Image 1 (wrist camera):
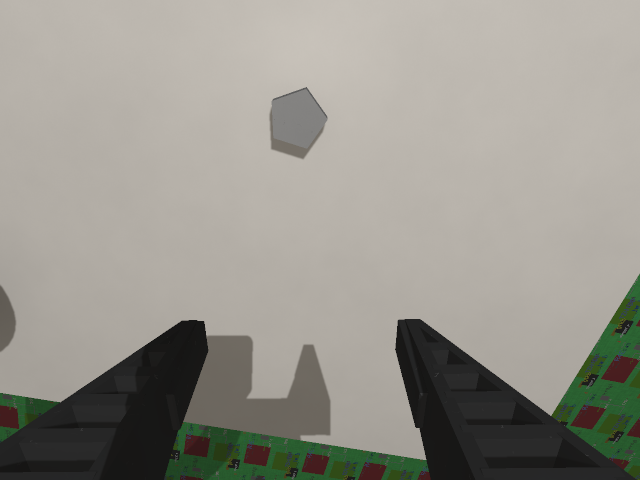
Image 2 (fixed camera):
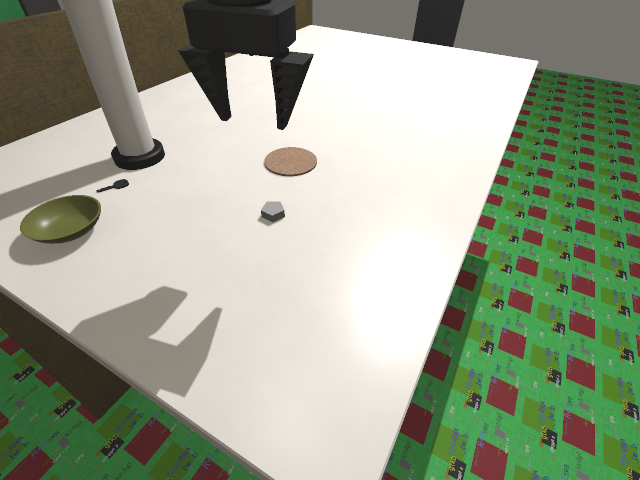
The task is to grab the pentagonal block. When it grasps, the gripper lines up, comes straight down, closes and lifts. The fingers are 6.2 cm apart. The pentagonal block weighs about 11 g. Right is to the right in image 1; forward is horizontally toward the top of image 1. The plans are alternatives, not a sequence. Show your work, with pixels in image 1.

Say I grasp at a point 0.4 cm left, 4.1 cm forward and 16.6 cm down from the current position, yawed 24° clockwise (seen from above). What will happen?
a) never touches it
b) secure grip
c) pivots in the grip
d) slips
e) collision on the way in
Open fingertips: [257, 104] and [346, 143]
Their height above the table: 0.6 cm
Way in: clear.
The fingers overlap it by 0.8 cm from their tips.
Width at the pads: 3.4 cm
Once gripped, the pads press on it about 20° from head-on.
Weight: about 11 g
Center of mass: [297, 118], 0.2 cm horizontally from the middle of where it's gripped
The pads can hold that.
Answer: b

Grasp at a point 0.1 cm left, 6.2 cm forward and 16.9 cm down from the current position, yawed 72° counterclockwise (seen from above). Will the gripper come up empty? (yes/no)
Open fingertips: [293, 135] and [321, 36]
Their height above the table: 0.3 cm
Way in: a finger hits the pentagonal block at [300, 144].
Answer: yes

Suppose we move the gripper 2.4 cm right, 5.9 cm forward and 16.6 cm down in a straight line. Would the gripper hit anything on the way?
Path of the gripper's tip: [301, 335] to [347, 93]
Height above the table: 17.2 cm to 0.6 cm
After 17.0 cm, a finger hits the pentagonal block at [292, 108].
Answer: Yes

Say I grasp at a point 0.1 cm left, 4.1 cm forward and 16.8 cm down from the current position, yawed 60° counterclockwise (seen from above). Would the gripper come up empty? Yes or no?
Open fingertips: [285, 164] and [332, 79]
Their height above the table: 0.4 cm
Way in: clear.
The fingers overlap it by 1.0 cm from their tips.
Width at the pads: 3.0 cm
Once gripped, the pads press on it about 20° from head-on.
Weight: about 11 g
Center of mass: [297, 118], 0.7 cm horizontally from the middle of where it's gripped
The pads can hold that.
Answer: No

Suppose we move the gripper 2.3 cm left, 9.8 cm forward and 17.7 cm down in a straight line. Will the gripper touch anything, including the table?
Path of the gripper's tip: [301, 335] to [270, 24]
Height above the table: 17.2 cm to -0.5 cm
After 19.8 cm, a finger hits the table at [215, 18].
Answer: Yes.

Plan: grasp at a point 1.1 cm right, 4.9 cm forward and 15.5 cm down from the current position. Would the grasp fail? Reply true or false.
Open fingertips: [276, 113] and [377, 113]
Their height above the table: 1.7 cm
Way in: clear.
Between the pads: nothing. They close 0.3 cm short of it.
Answer: true

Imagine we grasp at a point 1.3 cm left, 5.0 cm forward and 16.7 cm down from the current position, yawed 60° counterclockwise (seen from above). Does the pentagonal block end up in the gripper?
Open fingertips: [266, 150] and [312, 62]
Their height above the table: 0.4 cm
Way in: clear.
The fingers overlap it by 1.0 cm from their tips.
Width at the pads: 3.5 cm
Once gripped, the pads press on it head-on.
Weight: about 11 g
Center of mass: [297, 118], 0.8 cm horizontally from the middle of where it's gripped
The pads can hold that.
Answer: Yes

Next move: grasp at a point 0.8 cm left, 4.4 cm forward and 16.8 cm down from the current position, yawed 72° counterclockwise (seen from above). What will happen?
Open fingertips: [283, 163] and [310, 68]
Their height above the table: 0.3 cm
Way in: clear.
The fingers overlap it by 1.0 cm from their tips.
Width at the pads: 3.4 cm
Once gripped, the pads press on it head-on.
Weight: about 11 g
Center of mass: [297, 118], 0.2 cm horizontally from the middle of where it's gripped
The pads can hold that.
Answer: It's held firmly, and lifts cleanly.
